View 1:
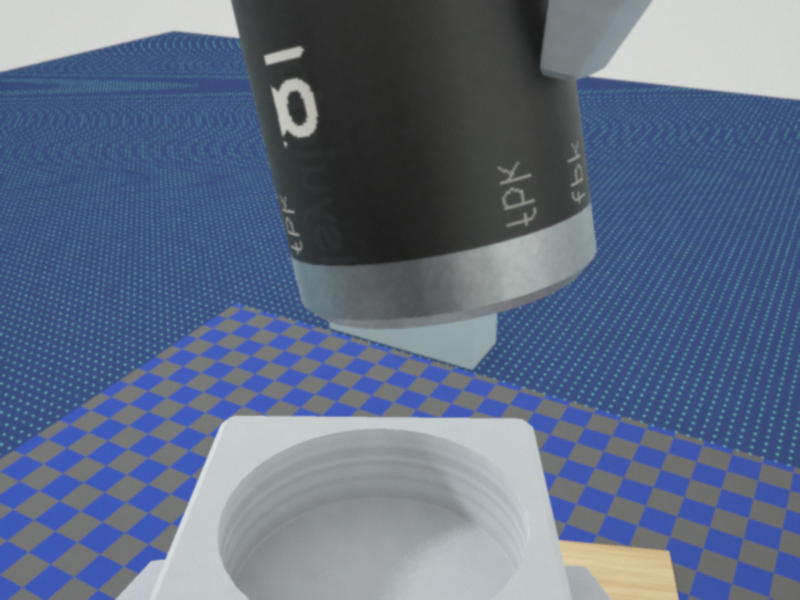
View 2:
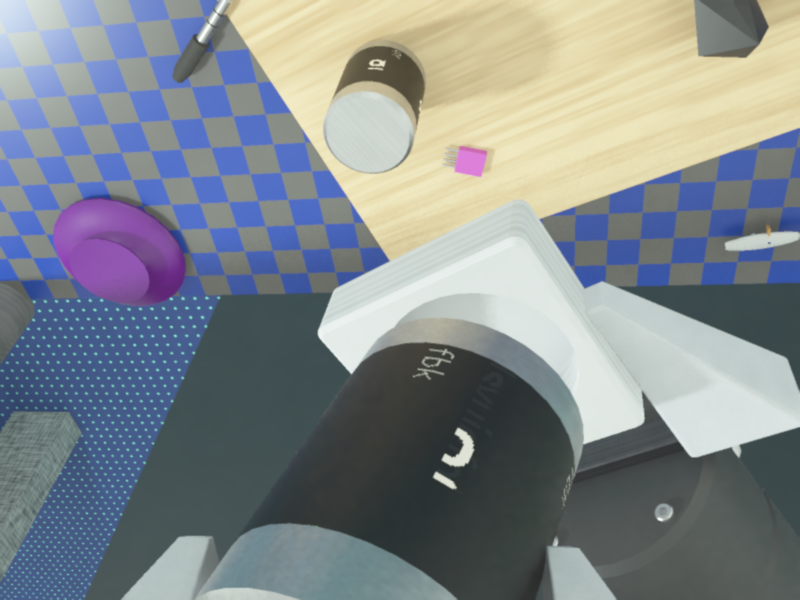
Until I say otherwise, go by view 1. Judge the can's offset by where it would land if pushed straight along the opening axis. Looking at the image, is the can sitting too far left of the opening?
No
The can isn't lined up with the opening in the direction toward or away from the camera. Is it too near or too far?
Too far
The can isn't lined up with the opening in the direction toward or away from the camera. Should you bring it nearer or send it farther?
Nearer
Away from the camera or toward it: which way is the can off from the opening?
away
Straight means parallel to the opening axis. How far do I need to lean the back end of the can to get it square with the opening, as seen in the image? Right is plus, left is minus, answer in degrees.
11°
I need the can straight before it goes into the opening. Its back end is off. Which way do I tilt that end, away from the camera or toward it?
Toward the camera.
